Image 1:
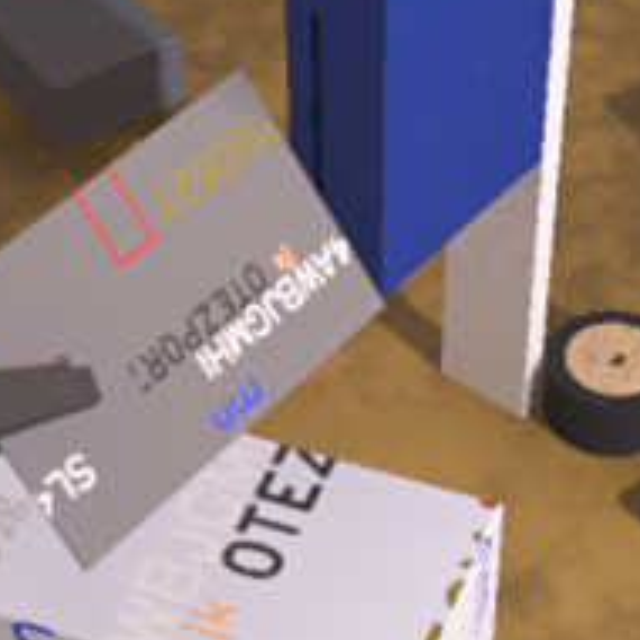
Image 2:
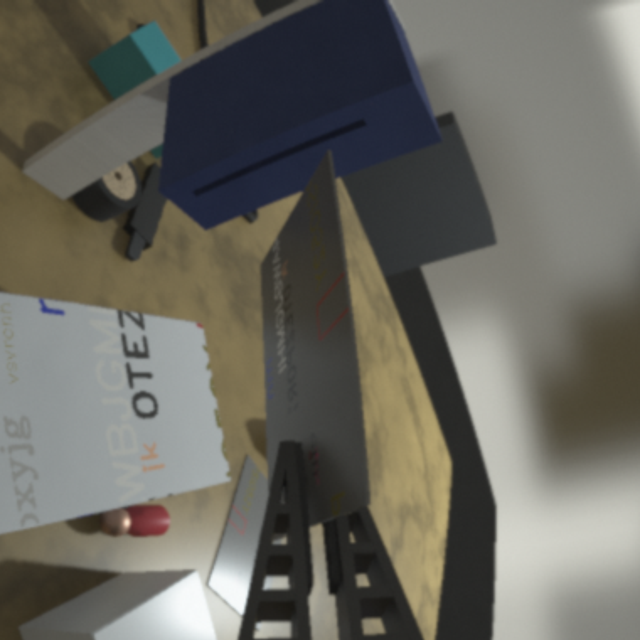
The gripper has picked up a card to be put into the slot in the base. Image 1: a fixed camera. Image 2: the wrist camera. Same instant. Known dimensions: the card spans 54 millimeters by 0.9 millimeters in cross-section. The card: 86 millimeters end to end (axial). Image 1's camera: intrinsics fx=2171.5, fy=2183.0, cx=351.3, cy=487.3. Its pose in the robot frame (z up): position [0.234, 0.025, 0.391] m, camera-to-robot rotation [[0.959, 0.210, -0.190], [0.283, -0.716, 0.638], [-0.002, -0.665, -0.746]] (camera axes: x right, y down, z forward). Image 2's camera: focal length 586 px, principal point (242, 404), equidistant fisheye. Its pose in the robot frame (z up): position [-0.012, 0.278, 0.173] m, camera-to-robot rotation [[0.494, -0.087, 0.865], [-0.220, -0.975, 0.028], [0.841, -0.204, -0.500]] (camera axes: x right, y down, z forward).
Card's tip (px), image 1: (313, 189)
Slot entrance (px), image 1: (316, 130)
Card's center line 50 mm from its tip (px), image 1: (139, 332)
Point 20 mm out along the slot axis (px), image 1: (250, 181)
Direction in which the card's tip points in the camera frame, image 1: [0.62, -0.59, 0.52]
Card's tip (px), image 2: (291, 213)
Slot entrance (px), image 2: (274, 158)
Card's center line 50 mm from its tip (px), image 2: (303, 377)
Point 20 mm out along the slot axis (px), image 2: (277, 212)
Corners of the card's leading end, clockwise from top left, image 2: (325, 152), (328, 153), (264, 262), (261, 262)
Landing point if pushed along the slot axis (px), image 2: (288, 179)
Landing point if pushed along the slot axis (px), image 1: (356, 154)

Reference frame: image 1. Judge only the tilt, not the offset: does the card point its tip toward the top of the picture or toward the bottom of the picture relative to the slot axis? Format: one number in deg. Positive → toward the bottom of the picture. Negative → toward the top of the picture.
0

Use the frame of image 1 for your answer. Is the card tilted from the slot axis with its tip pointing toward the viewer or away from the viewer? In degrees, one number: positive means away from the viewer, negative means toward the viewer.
0

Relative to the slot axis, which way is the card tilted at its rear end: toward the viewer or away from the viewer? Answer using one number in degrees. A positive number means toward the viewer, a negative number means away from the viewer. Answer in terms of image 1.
0

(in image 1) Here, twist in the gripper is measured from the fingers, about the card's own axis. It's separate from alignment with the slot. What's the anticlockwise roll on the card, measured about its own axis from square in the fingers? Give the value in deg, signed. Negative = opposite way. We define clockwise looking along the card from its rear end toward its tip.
-15

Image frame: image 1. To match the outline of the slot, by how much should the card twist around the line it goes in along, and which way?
Clockwise, 41°.

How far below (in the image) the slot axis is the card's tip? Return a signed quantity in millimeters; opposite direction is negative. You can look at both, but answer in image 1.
8.5

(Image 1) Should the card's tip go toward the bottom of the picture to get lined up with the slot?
No

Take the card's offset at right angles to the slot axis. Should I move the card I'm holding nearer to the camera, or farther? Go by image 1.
I should move it farther.

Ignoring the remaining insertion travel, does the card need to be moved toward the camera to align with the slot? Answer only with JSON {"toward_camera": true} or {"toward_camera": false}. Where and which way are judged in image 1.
{"toward_camera": false}

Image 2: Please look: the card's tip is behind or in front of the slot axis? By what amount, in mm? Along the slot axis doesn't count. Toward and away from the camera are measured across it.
Behind, 9.4 mm
